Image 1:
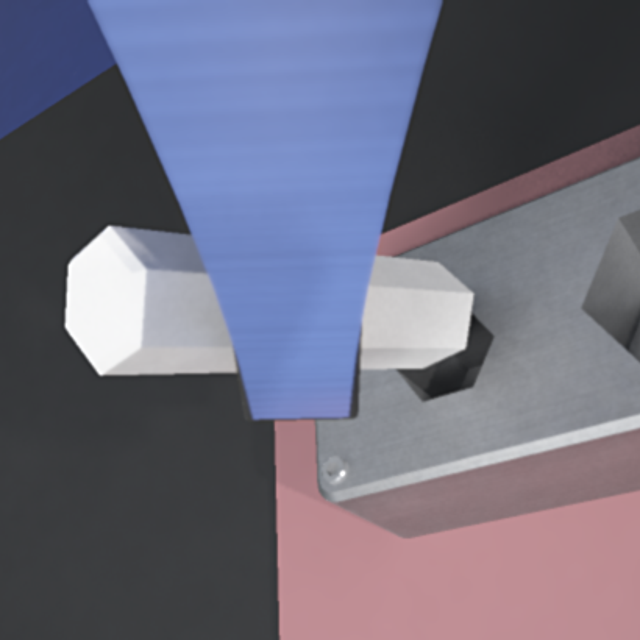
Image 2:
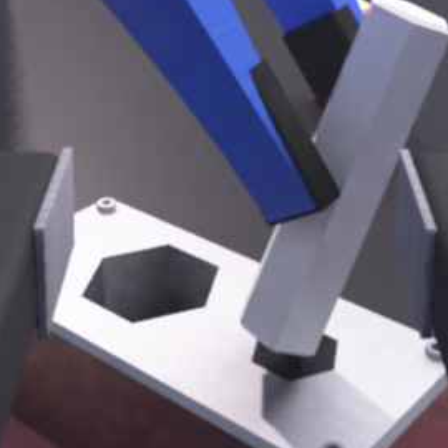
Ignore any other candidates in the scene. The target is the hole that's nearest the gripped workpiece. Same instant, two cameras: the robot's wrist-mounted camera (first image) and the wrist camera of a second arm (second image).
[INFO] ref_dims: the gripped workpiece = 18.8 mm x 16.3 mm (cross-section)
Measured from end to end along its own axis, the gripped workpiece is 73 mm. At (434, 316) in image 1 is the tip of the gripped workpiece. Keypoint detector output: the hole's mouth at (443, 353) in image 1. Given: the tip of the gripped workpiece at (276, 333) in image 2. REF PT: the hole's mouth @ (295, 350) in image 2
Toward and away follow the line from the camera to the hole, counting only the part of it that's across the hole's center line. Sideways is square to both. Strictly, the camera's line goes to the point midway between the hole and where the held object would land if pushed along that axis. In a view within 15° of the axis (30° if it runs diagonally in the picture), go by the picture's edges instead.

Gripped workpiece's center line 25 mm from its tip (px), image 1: (343, 312)
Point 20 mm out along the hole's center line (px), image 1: (390, 307)
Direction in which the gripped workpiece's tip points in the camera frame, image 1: [0.74, -0.09, 0.67]
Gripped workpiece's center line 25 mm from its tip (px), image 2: (322, 224)
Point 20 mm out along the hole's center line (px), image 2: (295, 264)
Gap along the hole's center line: 5.9 mm
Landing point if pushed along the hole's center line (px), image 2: (276, 358)
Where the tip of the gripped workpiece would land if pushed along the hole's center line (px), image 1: (448, 329)
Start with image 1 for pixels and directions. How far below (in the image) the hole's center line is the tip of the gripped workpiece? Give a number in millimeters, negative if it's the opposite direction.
-3.8
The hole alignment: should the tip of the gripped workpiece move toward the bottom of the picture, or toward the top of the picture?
Down
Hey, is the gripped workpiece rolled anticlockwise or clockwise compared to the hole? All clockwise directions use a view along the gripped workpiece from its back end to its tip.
Anticlockwise
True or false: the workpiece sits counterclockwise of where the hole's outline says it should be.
True.
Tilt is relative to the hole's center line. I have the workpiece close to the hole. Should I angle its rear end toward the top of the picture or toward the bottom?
Top
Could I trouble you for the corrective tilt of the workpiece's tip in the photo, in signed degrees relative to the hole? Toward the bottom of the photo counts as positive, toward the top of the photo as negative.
+22°
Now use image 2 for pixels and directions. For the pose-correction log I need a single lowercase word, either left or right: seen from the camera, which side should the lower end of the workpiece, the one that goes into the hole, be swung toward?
right
